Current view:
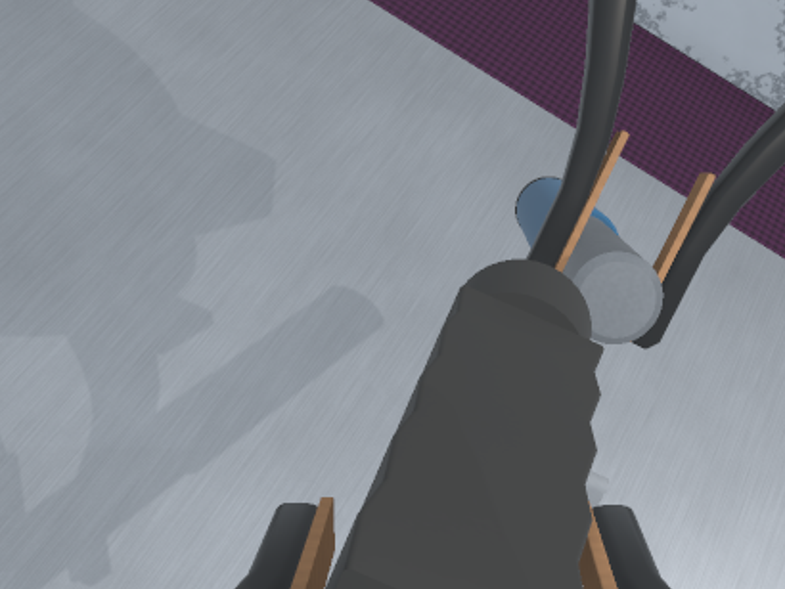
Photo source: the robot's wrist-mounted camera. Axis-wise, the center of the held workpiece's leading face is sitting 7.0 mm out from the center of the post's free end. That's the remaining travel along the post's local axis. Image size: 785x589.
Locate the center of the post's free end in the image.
[617, 300]
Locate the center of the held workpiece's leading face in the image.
[520, 326]
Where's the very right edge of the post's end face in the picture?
[655, 300]
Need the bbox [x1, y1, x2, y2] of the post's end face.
[578, 261, 655, 338]
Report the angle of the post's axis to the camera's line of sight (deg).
13
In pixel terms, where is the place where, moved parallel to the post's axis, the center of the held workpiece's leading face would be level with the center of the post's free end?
[517, 317]
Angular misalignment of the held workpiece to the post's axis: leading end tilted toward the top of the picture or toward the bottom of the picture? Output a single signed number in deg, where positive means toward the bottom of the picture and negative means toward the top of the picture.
-8
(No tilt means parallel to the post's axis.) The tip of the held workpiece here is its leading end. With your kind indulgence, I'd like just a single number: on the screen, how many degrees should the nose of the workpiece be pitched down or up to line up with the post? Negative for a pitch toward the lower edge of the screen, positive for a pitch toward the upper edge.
-8°
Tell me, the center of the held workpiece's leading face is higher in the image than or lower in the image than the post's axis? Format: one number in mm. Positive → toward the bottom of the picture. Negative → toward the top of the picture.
2.7
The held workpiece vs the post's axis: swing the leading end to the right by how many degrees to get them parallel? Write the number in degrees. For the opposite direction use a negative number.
-8
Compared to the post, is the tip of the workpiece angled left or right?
Right.
